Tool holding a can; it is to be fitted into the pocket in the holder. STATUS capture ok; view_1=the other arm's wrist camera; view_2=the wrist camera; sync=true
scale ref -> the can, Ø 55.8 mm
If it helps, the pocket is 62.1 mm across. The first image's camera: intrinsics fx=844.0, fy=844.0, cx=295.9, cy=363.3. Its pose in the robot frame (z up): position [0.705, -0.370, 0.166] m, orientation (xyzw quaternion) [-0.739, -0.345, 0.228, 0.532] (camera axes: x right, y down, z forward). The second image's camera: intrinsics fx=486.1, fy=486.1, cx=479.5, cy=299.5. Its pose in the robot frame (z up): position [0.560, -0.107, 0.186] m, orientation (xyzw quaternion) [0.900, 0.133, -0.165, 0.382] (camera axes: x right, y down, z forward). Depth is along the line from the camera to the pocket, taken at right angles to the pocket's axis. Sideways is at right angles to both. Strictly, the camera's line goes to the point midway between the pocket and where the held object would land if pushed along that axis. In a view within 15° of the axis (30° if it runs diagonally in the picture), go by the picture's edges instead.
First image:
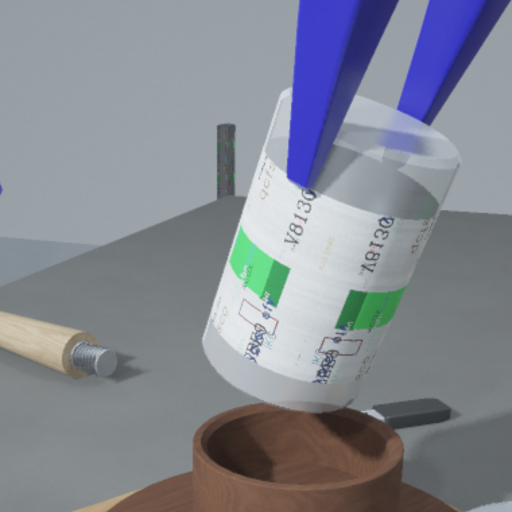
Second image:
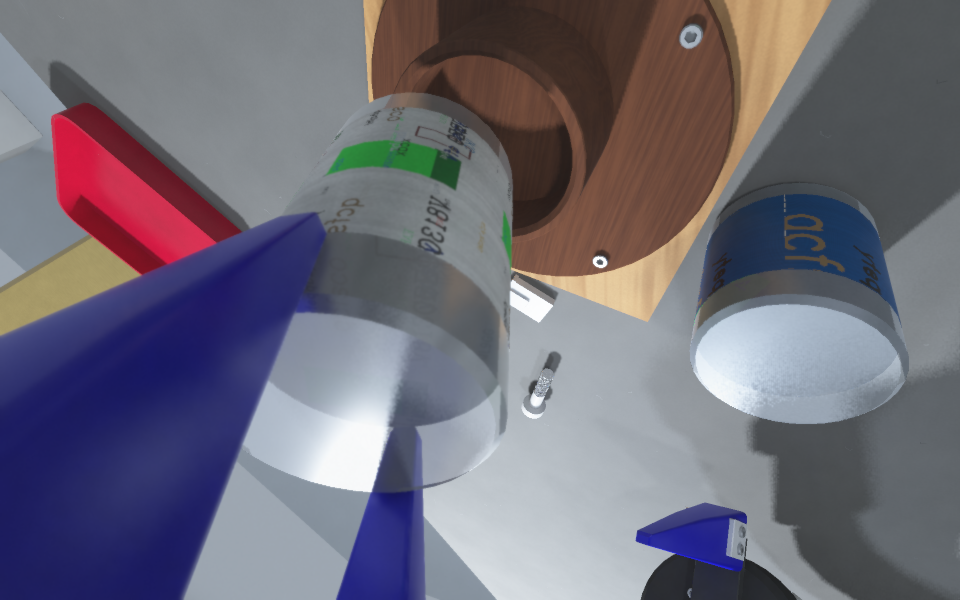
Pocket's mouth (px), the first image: [298, 439]
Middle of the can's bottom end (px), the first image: [281, 365]
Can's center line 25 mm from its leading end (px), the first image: [304, 303]
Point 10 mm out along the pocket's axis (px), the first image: [299, 412]
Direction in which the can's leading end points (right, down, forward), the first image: [-0.32, 0.82, 0.48]
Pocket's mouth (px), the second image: [481, 155]
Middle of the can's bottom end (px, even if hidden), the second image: [422, 182]
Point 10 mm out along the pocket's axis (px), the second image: [468, 169]
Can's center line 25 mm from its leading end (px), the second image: [408, 227]
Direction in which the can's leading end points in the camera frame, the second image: [0.06, -0.66, 0.75]
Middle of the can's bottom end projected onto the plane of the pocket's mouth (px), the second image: [456, 148]
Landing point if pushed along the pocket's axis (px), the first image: [279, 431]

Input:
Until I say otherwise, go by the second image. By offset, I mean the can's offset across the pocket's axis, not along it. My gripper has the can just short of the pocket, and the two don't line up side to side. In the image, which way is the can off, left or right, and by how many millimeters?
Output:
Left, 7.6 mm

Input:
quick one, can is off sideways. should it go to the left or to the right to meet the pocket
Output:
to the right

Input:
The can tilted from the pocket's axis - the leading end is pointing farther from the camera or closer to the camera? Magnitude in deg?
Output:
15° farther

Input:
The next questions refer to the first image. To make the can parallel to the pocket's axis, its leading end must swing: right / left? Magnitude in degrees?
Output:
17° right
